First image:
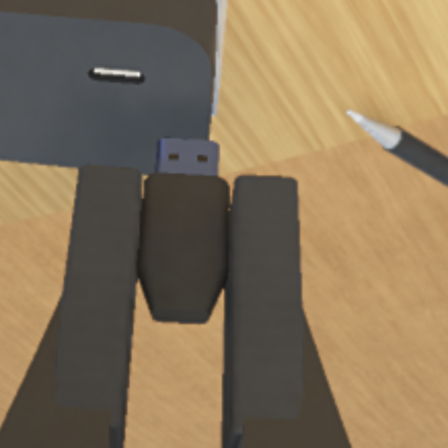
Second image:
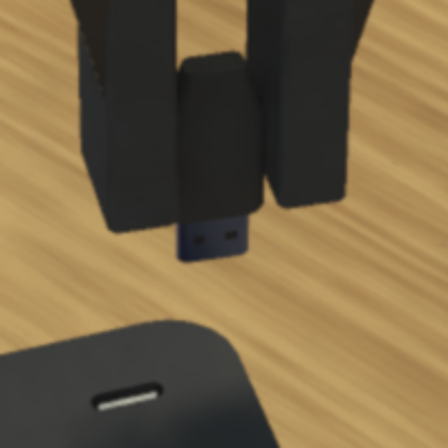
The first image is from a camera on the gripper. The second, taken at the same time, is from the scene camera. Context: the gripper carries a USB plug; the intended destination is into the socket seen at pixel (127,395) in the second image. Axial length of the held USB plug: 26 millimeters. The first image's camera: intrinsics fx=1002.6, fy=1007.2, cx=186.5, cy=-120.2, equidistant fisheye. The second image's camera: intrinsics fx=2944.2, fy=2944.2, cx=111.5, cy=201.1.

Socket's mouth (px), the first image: x=116, y=76
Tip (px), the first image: x=188, y=143
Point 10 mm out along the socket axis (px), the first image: x=106, y=129
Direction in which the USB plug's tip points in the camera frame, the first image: [0.04, -0.60, 0.80]
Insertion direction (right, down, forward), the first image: [0.09, -0.60, 0.79]
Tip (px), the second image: x=212, y=254
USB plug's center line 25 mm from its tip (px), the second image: x=213, y=71
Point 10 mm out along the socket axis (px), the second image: x=121, y=329
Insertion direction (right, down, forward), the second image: [0.07, 0.78, 0.63]
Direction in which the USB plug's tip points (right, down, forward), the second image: [0.02, 0.79, 0.62]
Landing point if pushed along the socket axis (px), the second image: x=218, y=350
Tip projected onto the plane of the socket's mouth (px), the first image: x=197, y=64
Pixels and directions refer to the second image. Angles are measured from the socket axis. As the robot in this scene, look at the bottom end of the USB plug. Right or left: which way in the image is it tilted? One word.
left
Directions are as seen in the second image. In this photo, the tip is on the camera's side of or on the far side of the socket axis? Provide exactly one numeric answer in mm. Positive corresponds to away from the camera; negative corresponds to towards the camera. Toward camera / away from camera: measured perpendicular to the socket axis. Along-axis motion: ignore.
6.6
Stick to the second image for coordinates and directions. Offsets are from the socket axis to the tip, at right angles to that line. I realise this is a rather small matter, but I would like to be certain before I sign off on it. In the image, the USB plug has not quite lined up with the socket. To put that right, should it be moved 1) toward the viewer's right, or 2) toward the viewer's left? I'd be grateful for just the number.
2
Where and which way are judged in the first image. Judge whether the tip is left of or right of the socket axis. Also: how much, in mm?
Right, 11.3 mm
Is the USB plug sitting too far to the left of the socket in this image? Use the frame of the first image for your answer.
No
